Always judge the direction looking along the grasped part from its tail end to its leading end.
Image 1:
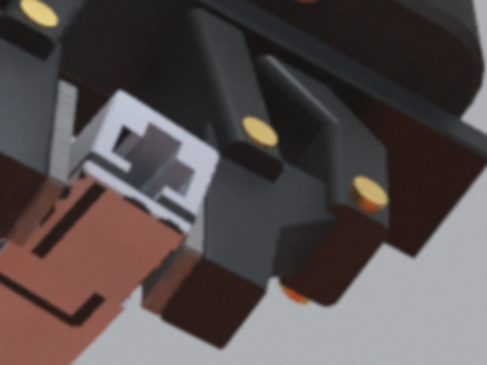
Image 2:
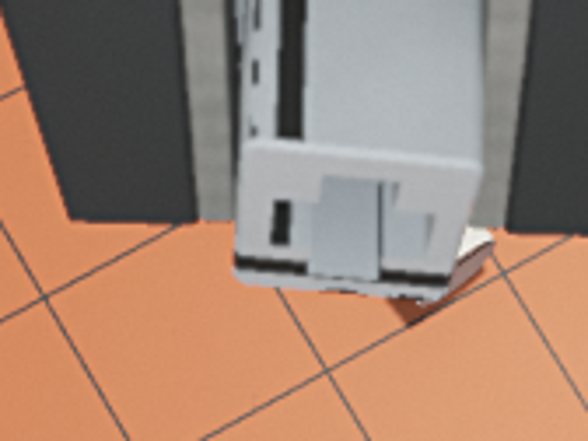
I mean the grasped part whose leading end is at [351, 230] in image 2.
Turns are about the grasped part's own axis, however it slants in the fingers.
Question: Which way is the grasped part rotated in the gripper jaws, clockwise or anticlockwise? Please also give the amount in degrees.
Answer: 6° anticlockwise
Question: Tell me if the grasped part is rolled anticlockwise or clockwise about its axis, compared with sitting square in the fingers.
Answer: anticlockwise
